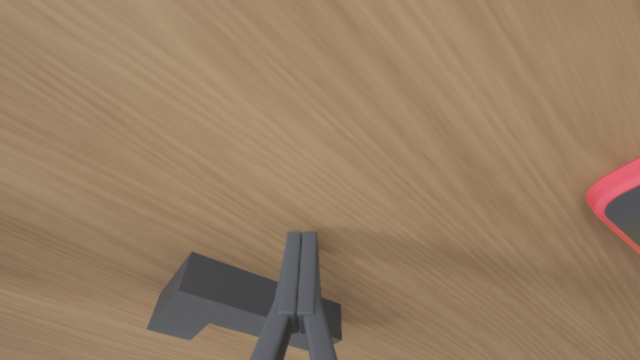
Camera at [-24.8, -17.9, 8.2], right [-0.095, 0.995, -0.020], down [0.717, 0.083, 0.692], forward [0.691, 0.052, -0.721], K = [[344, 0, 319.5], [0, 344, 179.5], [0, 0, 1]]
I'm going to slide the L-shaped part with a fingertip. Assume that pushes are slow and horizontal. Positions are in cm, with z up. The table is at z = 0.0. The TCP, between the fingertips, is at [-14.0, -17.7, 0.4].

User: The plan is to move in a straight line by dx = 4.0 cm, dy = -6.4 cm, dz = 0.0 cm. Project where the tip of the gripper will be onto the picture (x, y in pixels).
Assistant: [156, 285]

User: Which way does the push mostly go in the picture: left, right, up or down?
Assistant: left

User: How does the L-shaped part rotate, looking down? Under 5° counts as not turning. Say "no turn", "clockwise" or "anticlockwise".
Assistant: anticlockwise
